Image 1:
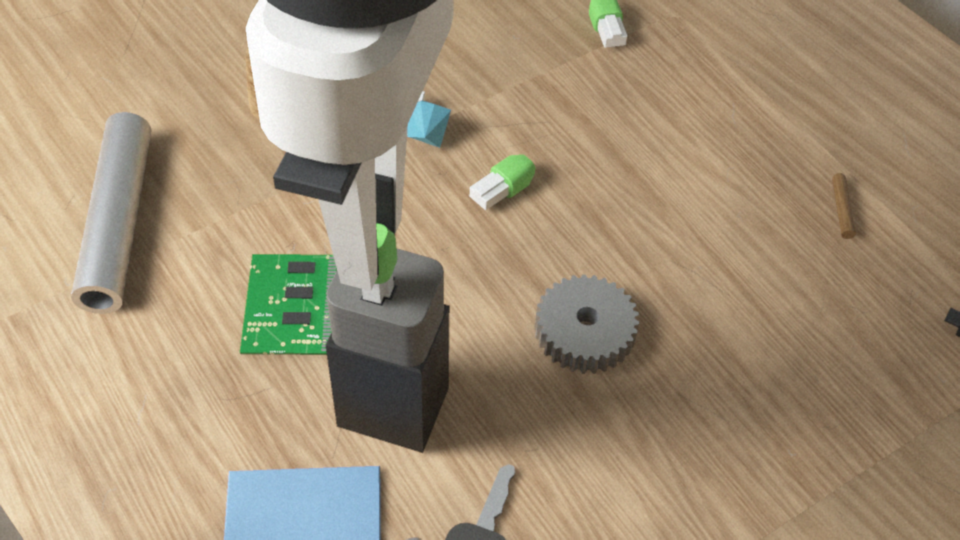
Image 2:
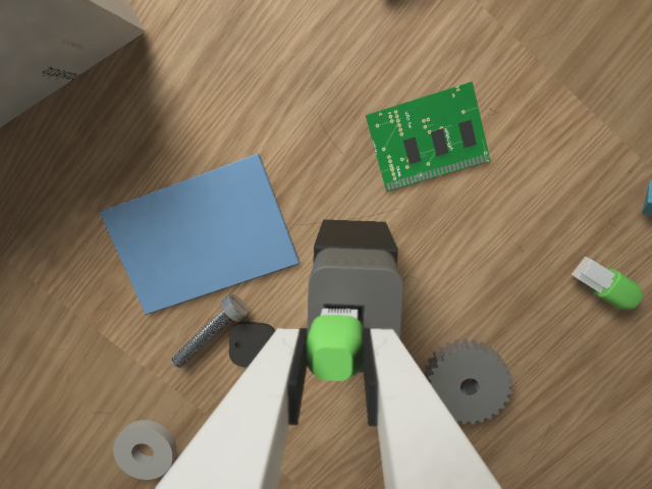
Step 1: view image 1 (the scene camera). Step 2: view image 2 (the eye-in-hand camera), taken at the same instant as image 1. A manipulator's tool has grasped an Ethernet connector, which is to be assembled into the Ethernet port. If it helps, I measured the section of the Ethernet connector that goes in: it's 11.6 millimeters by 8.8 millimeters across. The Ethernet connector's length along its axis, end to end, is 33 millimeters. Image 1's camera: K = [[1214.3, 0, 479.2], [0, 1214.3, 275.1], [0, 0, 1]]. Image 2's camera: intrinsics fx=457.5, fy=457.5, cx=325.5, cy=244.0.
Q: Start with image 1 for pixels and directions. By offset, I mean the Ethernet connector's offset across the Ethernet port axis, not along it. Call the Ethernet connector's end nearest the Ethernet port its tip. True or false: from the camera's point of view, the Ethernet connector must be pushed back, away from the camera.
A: True
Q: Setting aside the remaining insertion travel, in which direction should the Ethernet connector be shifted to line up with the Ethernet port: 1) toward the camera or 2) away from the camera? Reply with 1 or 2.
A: 2
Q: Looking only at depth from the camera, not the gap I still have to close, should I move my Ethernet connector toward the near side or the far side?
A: Toward the far side.
